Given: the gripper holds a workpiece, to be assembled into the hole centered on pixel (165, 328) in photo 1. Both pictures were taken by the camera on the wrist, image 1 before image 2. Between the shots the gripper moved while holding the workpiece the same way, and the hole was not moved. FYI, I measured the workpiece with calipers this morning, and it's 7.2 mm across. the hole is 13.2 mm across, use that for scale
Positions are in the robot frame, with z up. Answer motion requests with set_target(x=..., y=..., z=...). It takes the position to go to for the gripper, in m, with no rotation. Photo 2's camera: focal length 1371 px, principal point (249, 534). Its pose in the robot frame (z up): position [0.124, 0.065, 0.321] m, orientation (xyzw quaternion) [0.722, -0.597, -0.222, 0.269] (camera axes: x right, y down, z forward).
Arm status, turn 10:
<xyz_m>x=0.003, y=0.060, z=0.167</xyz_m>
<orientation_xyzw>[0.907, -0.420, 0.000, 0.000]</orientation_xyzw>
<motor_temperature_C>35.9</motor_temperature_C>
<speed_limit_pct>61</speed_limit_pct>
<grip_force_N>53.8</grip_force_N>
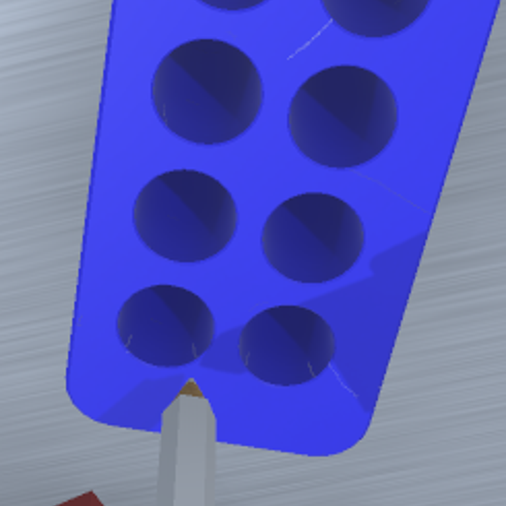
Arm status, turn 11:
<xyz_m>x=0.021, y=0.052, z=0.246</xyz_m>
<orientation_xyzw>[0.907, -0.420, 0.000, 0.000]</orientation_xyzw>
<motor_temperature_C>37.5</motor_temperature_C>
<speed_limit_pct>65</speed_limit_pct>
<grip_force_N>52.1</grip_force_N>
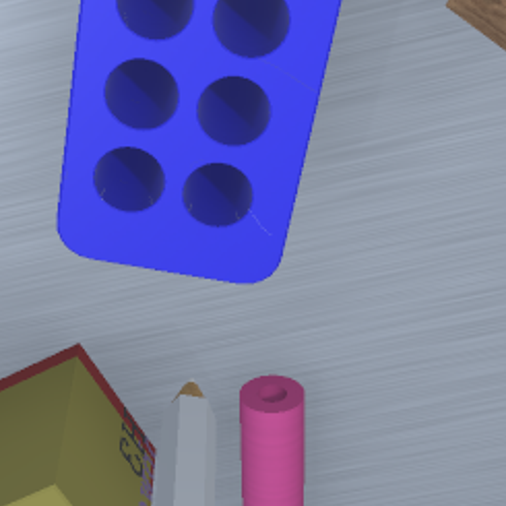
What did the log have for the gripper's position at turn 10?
x=0.003, y=0.060, z=0.167
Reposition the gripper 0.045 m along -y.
set_target(x=0.021, y=0.007, z=0.246)
